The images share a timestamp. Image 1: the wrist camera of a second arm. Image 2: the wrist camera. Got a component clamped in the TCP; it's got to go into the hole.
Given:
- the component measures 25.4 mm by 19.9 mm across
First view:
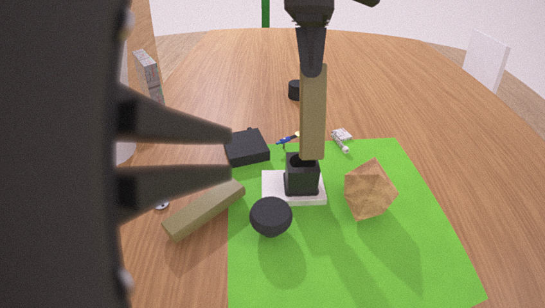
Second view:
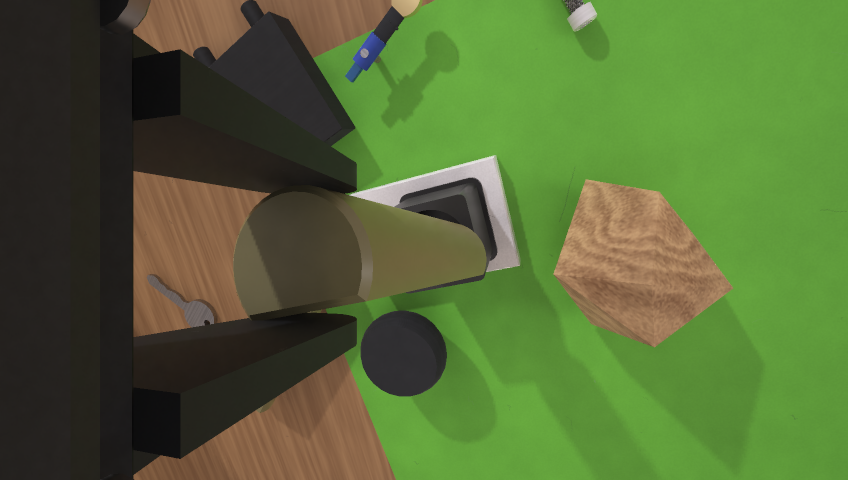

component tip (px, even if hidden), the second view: [451, 259]
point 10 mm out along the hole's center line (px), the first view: [303, 154]
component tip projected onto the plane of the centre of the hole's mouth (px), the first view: [310, 164]
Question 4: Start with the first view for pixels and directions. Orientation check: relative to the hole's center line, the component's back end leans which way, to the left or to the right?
left
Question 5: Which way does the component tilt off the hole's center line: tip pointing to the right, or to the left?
right
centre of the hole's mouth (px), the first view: [302, 161]
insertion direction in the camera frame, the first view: [0.00, 0.77, 0.63]
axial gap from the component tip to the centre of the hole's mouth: 9 mm
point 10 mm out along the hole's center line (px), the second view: [426, 253]
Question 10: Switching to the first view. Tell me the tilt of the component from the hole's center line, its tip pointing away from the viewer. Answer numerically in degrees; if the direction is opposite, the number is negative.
-17
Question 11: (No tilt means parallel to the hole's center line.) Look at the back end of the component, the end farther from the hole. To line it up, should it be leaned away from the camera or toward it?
Toward it
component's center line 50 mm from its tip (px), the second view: [397, 261]
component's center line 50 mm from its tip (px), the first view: [312, 108]
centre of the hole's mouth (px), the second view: [432, 246]
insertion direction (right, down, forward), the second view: [0.24, -0.28, 0.93]
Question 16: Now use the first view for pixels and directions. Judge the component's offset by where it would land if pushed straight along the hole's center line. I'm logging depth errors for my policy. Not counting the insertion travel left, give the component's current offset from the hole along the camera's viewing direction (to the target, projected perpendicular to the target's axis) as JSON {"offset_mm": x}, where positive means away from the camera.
{"offset_mm": -2}
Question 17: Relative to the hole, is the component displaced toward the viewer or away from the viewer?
Toward the viewer
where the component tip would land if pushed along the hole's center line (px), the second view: [455, 252]
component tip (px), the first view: [311, 157]
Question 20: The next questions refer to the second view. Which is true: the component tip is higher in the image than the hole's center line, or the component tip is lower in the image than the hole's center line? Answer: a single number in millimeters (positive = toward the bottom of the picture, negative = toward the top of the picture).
+2
